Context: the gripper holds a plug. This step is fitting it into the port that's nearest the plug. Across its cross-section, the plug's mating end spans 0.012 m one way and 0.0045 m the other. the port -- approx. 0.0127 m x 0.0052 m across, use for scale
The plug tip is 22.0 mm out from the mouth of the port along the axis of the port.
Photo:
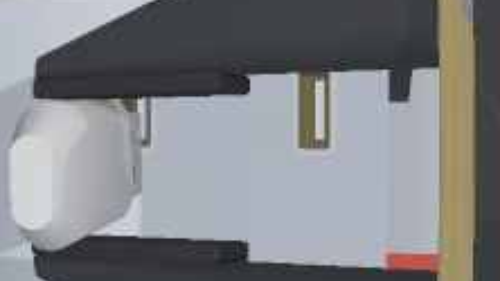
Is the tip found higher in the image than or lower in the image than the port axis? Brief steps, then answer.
Tip at [126, 152], port at [135, 109]
Gap along the axis ≈ 22.0 mm
Pushed straight in, it lands at [148, 154]
Its miss has a component of 45.3 px down in the image
Scale that way ≈ 6.02 px/mm
Offset = 45.3 / 6.02 = 7.5 mm
Answer: lower

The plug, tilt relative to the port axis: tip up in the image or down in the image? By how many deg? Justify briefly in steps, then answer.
Tip at [126, 152]
30 mm back along its center line: [64, 172]
If it were straight, that would be at [88, 149]
The difference has a component of 22.4 px down in the image
At about 8.12 px/mm, that's 22.4 / 8.12 = 2.8 mm
Its rear end leans asin(2.8 / 30) = 5° that way, so its tip points up in the image
Answer: up, 5°
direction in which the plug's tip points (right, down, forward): [0.33, -0.12, 0.94]
